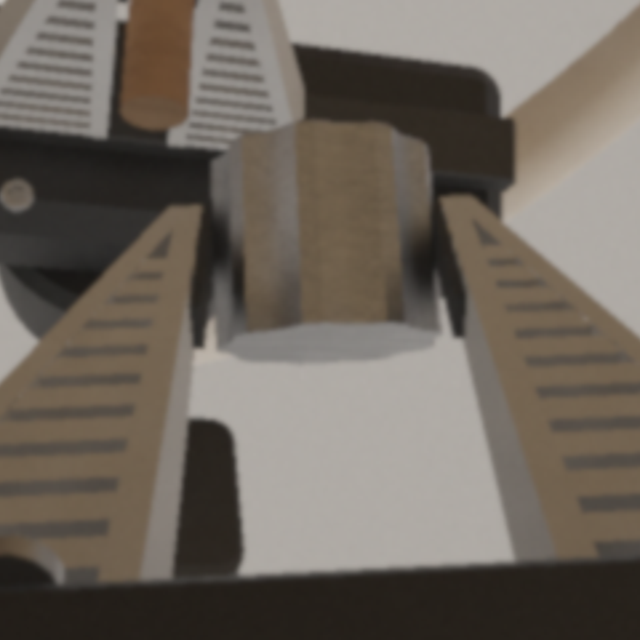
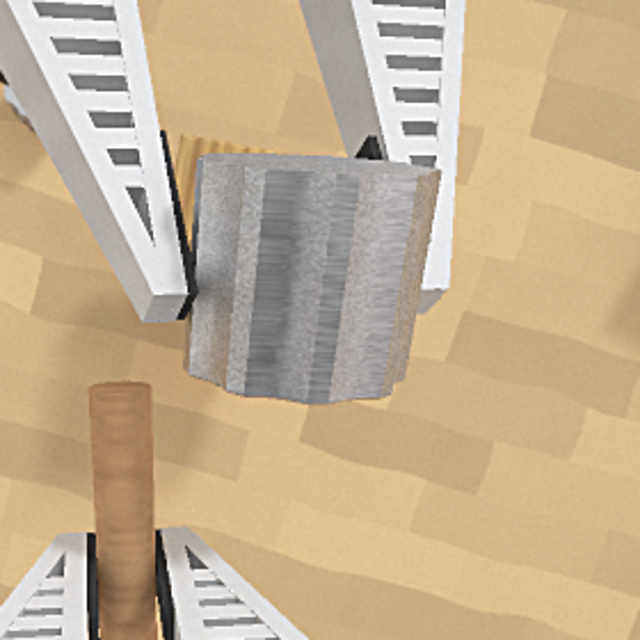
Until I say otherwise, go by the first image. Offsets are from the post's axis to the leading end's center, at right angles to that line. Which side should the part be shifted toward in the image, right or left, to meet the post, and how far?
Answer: Left, 17.5 mm

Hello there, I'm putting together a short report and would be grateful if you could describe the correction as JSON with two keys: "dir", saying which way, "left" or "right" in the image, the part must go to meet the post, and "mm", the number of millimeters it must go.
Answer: {"dir": "left", "mm": 17.5}

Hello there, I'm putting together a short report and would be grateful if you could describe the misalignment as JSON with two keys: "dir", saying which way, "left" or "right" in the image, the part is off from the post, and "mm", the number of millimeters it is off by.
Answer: {"dir": "right", "mm": 17.5}

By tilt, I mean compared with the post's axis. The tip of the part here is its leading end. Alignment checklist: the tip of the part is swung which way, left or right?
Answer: left

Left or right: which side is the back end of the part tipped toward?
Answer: Right

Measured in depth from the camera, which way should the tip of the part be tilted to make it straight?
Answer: Away from the camera

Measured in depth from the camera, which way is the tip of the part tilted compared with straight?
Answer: Toward the camera

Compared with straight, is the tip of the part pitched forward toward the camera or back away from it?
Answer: The tip is pitched forward toward the camera.

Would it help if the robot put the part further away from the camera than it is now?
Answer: No

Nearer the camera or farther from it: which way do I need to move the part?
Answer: Nearer the camera.
